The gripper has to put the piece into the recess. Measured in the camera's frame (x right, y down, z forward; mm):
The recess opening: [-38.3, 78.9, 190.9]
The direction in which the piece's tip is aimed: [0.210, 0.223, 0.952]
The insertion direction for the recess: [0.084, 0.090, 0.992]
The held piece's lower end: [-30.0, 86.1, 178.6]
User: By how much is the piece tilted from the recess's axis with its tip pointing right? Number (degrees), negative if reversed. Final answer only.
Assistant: 7
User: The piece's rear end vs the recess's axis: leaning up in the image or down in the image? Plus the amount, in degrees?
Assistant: up, 8°
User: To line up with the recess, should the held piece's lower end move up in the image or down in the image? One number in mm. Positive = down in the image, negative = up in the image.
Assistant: -8
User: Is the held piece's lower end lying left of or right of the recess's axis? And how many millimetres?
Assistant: right, 9 mm
